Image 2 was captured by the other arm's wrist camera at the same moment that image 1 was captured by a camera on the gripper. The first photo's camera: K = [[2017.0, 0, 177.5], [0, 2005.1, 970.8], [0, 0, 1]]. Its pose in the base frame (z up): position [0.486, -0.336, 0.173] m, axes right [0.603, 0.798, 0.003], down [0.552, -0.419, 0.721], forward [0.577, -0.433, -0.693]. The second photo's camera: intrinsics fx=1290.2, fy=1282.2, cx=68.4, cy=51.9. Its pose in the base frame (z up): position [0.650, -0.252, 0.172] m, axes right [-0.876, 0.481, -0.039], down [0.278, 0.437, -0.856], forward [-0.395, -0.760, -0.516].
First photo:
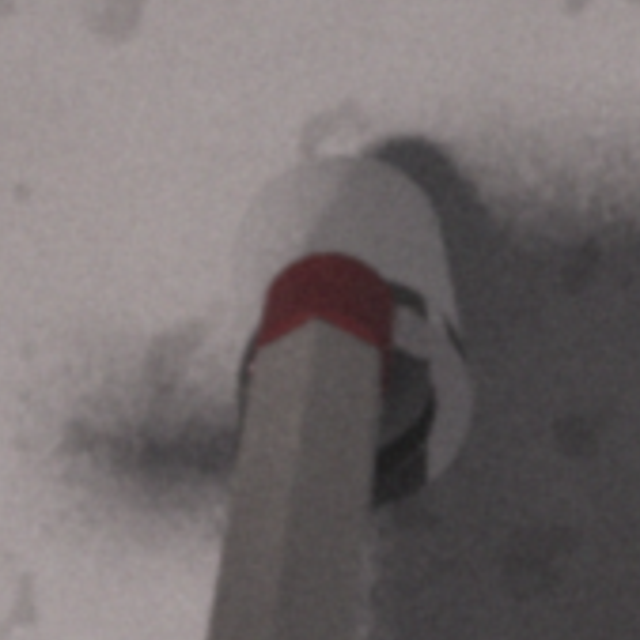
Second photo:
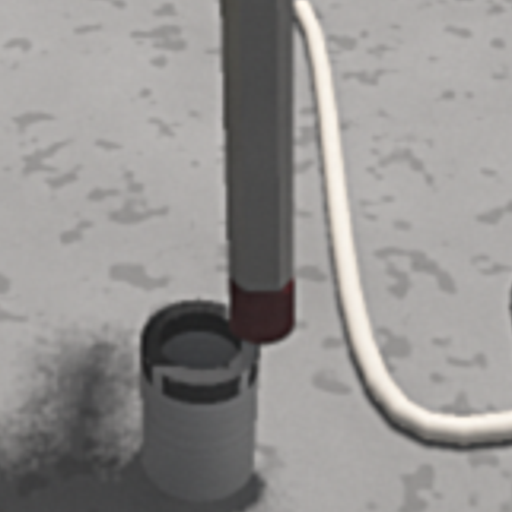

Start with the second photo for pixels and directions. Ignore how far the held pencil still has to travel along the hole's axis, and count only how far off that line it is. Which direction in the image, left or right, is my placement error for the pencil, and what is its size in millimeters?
Right, 9.6 mm

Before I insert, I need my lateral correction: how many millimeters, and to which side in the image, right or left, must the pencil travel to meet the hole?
9.6 mm, left

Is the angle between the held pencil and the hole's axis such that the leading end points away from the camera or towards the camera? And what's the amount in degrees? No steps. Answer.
7° towards

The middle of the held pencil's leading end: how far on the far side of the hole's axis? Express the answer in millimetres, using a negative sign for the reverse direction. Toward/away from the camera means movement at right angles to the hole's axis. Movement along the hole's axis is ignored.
+2.5

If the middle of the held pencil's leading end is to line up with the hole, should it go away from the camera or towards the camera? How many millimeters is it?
2.5 mm towards

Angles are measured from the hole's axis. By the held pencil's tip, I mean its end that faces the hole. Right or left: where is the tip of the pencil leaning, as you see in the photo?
right

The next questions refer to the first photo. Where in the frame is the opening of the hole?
(354, 411)

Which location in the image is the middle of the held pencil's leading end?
(329, 306)

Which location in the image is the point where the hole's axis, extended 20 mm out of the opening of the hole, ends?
(372, 552)

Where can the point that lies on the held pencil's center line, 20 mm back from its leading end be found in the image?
(308, 456)

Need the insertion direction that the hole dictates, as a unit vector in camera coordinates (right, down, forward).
[0.00, -0.72, 0.69]

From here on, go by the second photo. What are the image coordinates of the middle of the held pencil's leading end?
(262, 329)

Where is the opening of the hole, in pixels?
(200, 340)

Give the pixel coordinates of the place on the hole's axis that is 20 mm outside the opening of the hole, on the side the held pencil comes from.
(201, 242)

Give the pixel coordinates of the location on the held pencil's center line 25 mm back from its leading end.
(259, 192)

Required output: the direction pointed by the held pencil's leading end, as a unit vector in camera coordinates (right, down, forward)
[0.07, 0.92, 0.40]

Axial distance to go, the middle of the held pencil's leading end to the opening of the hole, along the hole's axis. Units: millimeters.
0.7 mm

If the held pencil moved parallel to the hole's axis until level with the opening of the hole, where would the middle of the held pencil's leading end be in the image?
(261, 333)

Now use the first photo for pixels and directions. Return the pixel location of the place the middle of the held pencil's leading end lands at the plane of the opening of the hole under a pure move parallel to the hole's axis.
(329, 301)
